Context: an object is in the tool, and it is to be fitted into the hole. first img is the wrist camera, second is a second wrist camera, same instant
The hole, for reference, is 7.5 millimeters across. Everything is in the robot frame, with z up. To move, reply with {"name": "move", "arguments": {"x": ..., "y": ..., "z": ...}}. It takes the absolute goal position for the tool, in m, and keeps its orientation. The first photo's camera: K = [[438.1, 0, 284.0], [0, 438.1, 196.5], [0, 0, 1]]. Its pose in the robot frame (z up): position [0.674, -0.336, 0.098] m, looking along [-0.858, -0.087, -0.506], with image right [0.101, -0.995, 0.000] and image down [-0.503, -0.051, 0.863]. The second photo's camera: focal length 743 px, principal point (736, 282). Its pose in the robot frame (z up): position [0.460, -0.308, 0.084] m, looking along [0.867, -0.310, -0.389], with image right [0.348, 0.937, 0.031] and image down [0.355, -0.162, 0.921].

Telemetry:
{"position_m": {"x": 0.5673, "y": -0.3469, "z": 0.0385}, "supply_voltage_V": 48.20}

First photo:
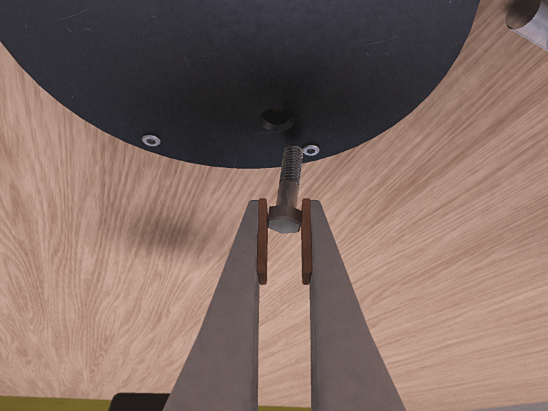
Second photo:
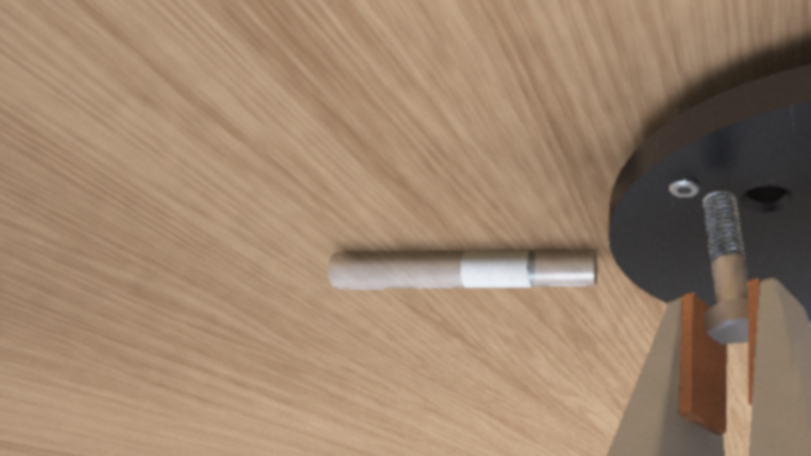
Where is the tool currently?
{"x": 0.5673, "y": -0.3469, "z": 0.0385}

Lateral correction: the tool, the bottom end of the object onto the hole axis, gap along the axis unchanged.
{"name": "move", "arguments": {"x": 0.5767, "y": -0.3410, "z": 0.0385}}
